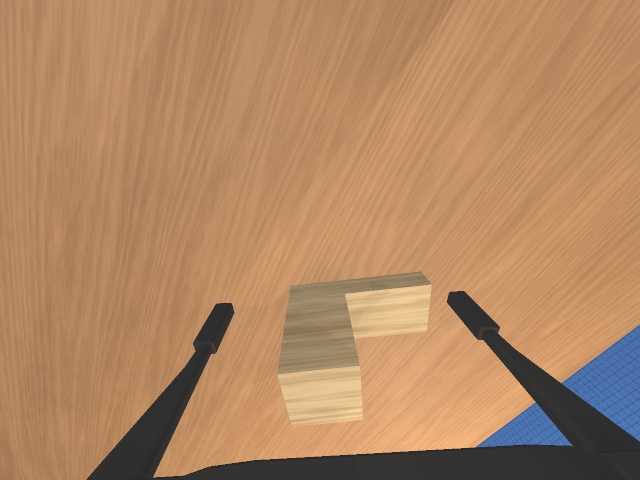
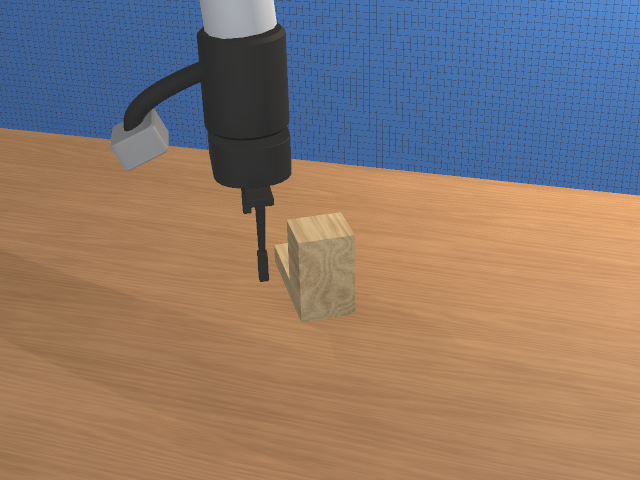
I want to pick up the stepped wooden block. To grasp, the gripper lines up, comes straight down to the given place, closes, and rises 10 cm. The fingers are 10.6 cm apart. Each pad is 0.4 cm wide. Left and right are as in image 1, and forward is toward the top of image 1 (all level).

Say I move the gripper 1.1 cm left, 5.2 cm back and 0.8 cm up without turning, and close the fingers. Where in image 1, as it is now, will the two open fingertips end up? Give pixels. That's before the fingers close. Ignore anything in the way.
(224, 391) and (415, 381)

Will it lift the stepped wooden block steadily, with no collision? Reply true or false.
true

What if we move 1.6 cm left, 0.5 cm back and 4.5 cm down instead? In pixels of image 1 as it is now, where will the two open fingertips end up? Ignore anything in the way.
(232, 269) and (387, 261)

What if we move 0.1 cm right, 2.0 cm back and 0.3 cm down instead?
(242, 332) and (436, 322)

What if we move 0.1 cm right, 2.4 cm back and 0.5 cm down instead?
(245, 336) and (435, 326)
